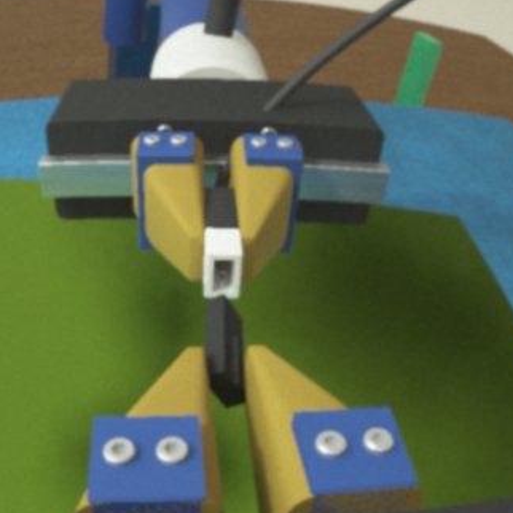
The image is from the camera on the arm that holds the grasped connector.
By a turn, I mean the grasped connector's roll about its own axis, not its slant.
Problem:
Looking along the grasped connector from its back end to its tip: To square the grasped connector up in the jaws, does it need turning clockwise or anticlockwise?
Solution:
Clockwise
